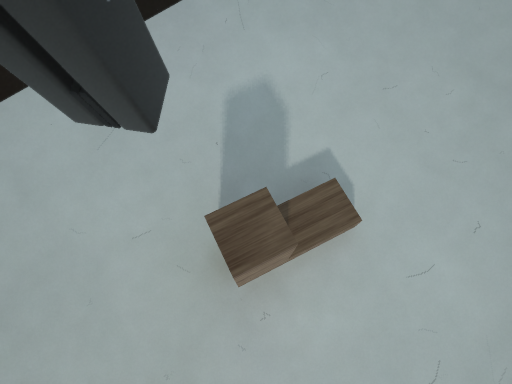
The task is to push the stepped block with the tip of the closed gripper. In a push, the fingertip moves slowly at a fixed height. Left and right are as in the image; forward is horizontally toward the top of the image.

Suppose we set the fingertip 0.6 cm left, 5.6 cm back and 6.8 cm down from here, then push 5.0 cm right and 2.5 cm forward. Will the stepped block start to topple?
No
